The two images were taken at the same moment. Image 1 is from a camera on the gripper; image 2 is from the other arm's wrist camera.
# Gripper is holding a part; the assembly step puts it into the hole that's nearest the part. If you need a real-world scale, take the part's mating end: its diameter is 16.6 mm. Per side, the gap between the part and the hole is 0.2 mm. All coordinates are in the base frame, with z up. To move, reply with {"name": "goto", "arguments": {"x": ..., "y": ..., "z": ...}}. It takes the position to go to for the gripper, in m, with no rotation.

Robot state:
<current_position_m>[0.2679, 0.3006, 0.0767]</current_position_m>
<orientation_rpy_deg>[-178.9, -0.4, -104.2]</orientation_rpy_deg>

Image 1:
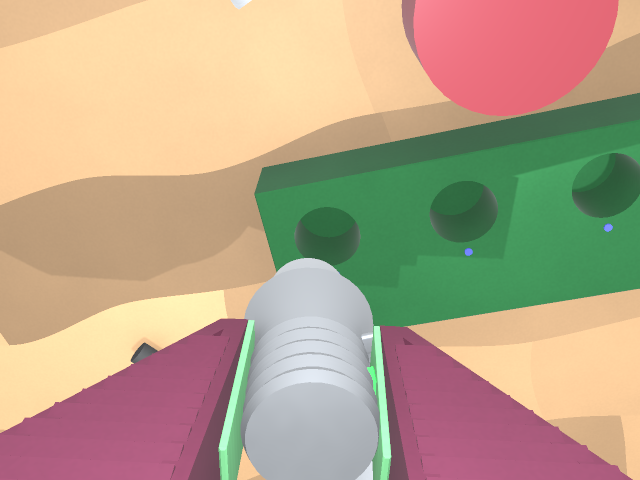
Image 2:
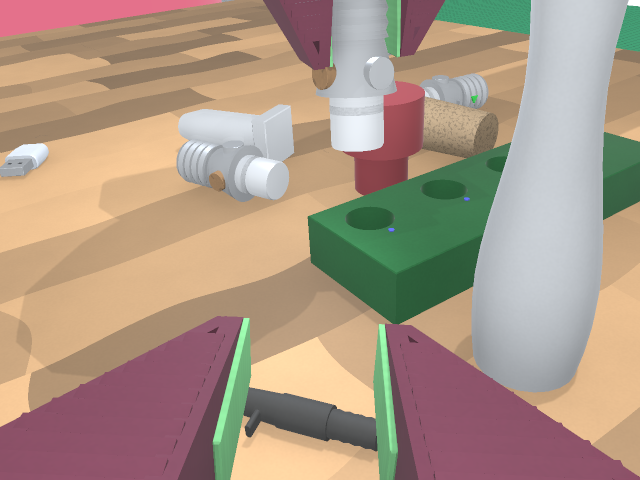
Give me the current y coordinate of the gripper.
0.3006

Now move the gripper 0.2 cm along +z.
{"name": "goto", "arguments": {"x": 0.2679, "y": 0.3006, "z": 0.0787}}
